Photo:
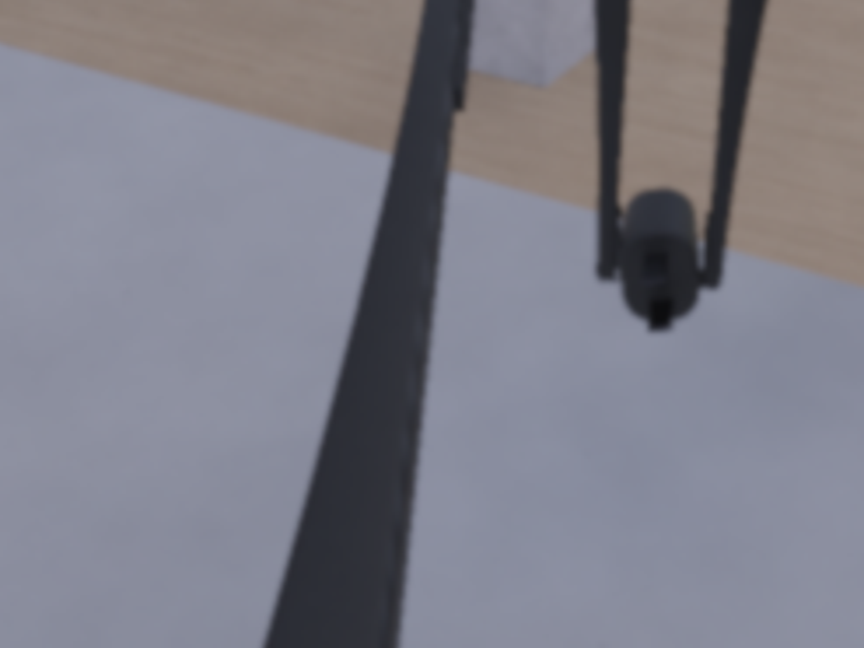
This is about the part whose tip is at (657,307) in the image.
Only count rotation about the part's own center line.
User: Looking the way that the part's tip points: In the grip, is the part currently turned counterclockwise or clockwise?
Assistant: clockwise
